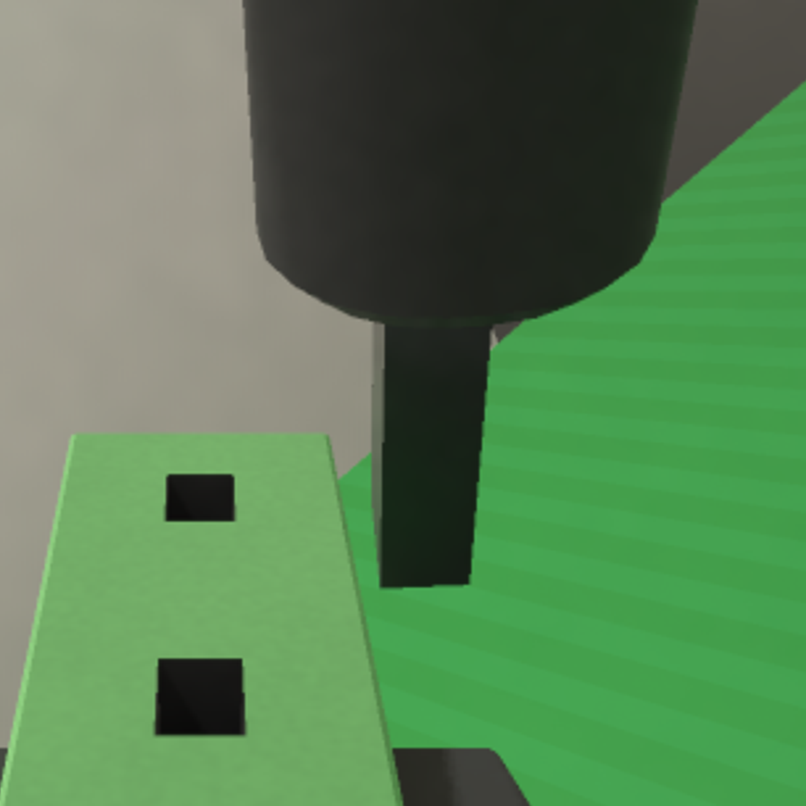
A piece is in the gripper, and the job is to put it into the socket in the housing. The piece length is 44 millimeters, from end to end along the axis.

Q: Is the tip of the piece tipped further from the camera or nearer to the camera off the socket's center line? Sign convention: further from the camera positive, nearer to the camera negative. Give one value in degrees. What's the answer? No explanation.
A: 15
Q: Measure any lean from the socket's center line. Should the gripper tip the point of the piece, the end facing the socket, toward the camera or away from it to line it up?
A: Toward the camera
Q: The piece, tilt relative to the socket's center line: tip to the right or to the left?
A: Right
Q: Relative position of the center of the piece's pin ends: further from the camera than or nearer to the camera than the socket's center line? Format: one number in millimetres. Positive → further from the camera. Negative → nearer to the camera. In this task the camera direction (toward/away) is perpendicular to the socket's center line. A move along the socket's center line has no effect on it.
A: 1
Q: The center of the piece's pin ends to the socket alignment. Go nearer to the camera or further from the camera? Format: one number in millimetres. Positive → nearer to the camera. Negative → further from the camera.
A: 1
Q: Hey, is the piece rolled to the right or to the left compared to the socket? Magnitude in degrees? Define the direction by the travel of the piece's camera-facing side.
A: 2° left
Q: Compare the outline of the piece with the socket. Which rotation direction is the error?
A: Clockwise
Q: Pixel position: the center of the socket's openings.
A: (200,583)
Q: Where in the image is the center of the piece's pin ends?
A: (399,403)
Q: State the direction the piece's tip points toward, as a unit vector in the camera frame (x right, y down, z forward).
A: [0.09, 0.68, 0.72]
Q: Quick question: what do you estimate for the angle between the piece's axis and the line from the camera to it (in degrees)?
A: 53
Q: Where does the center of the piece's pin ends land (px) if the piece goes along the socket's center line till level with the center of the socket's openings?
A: (384,583)
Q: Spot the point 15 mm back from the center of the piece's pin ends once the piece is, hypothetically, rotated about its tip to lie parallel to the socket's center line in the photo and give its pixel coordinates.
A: (425,101)
